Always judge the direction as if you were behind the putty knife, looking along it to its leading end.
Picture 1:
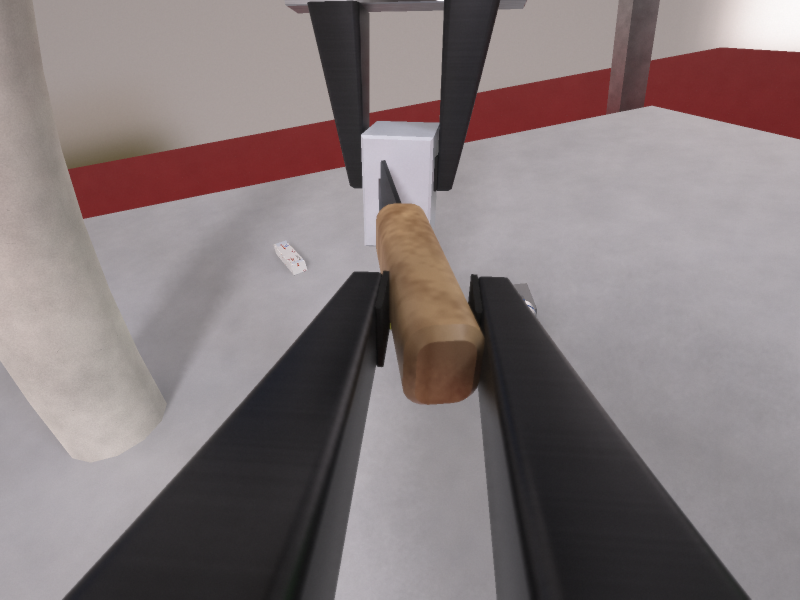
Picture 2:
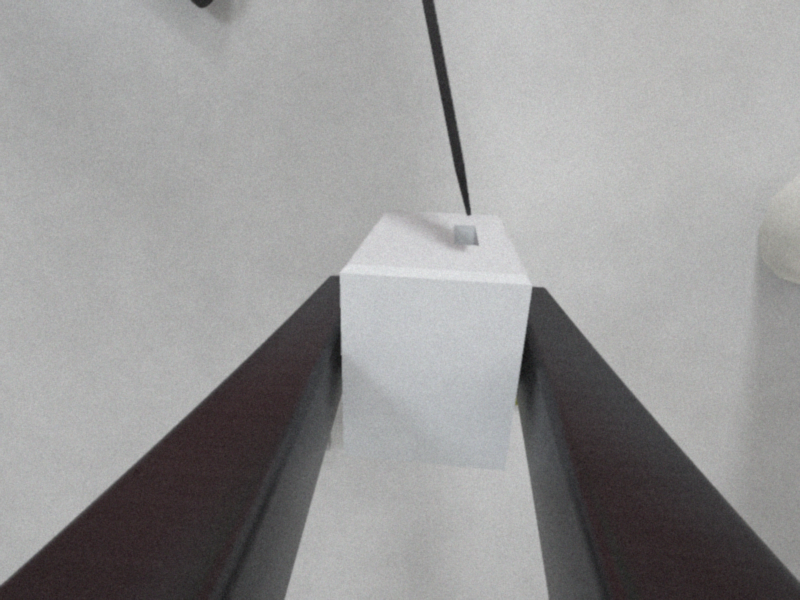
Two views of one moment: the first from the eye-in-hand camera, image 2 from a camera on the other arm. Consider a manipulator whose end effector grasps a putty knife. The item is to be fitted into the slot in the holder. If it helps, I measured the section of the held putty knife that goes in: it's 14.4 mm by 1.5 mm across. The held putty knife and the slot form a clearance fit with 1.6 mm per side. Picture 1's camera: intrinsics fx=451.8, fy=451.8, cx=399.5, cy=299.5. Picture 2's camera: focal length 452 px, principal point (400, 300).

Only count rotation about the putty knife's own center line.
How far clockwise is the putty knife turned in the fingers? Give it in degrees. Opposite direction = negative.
1.2
